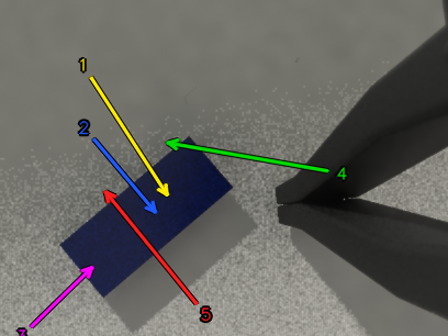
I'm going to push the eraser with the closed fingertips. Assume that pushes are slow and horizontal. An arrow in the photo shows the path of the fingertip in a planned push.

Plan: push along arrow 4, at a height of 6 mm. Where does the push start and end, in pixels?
From (327, 170) to (168, 142)

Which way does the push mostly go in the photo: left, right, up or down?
left

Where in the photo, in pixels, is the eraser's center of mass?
(145, 216)

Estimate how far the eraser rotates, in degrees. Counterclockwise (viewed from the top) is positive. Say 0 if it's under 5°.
29
